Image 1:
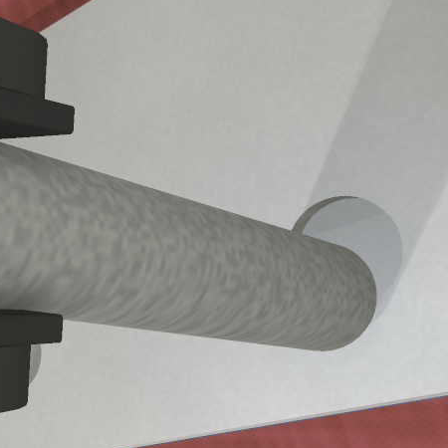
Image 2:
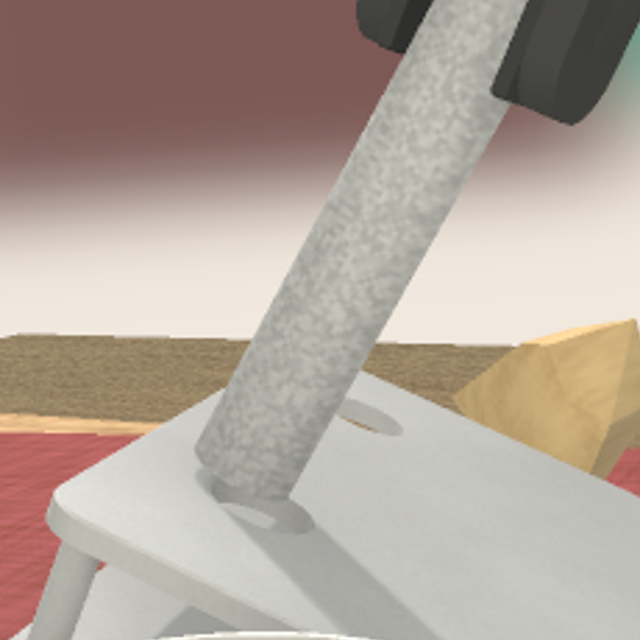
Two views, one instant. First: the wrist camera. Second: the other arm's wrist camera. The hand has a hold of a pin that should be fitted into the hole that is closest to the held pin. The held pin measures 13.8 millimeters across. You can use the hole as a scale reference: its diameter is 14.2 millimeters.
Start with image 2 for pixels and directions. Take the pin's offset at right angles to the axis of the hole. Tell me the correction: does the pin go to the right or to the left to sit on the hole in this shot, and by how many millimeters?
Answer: To the right, 4 millimeters
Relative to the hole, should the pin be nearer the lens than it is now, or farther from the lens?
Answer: Nearer
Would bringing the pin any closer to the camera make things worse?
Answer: No
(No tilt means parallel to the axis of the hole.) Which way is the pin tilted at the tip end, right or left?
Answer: Left
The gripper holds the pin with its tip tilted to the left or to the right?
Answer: The tip is tilted to the left.
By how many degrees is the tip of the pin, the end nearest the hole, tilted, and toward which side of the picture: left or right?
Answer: 6.9° to the left
